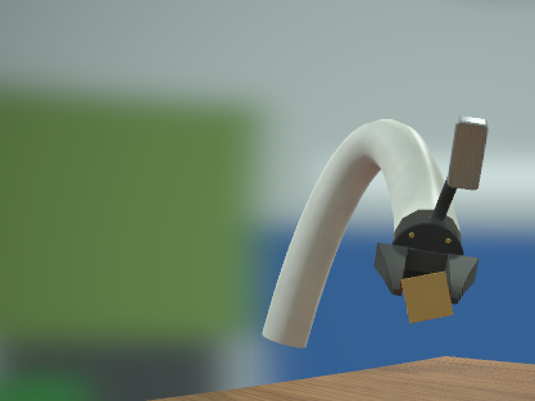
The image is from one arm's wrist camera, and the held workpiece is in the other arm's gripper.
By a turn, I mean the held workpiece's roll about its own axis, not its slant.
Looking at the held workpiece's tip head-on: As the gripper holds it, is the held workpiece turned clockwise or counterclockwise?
counterclockwise
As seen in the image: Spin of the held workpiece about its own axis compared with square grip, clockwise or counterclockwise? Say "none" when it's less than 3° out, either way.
counterclockwise
